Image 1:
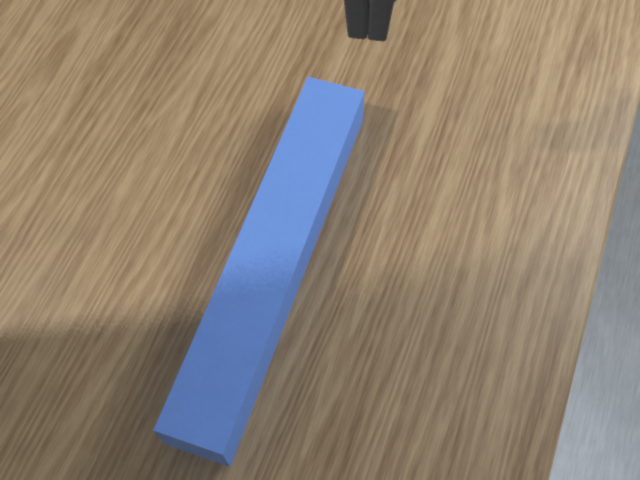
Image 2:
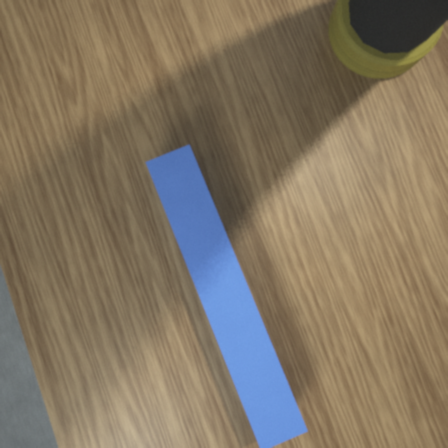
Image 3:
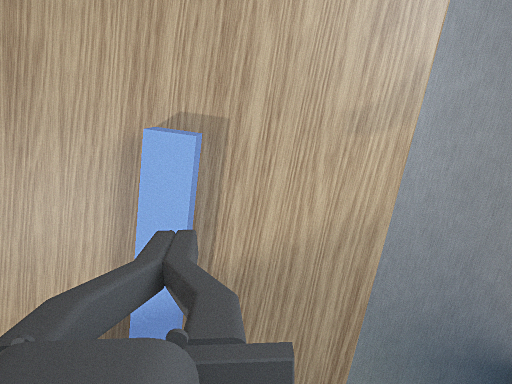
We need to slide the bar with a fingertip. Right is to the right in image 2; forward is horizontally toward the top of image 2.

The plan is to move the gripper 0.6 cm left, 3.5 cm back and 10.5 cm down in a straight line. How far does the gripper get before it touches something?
All the way
